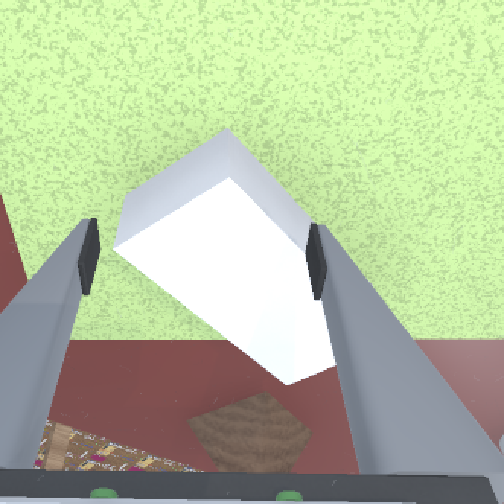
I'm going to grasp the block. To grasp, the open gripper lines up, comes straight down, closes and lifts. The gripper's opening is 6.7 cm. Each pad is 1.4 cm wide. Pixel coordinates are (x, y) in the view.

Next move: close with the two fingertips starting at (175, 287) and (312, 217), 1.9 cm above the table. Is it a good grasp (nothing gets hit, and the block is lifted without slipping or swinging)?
Yes.
